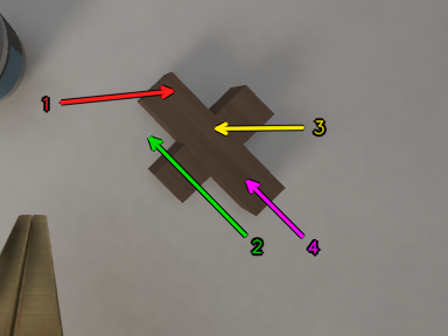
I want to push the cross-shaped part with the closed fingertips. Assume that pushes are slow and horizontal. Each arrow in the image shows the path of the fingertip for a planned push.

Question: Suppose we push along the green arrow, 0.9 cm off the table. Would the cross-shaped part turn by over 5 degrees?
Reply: Yes
